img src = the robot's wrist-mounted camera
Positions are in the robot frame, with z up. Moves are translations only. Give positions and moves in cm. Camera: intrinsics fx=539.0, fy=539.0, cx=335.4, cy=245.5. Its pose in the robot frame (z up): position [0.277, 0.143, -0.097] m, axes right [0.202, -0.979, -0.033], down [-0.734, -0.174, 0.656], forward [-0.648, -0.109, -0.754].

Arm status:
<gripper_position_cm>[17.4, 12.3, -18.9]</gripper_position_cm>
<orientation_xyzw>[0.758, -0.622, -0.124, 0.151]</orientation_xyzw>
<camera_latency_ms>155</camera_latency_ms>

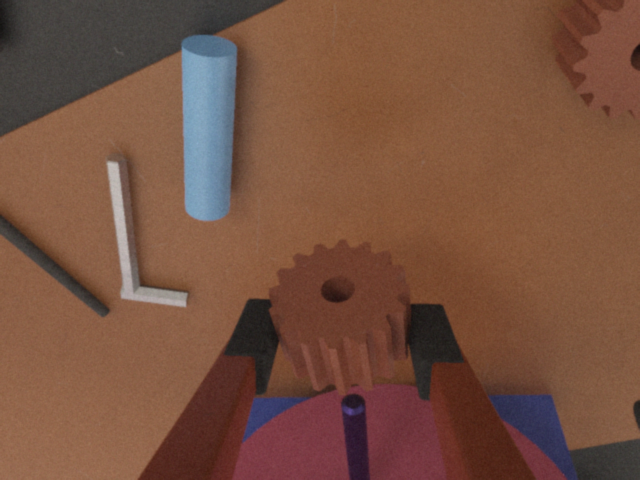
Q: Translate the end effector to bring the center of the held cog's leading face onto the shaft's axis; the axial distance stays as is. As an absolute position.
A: [17.4, 12.3, -19.0]
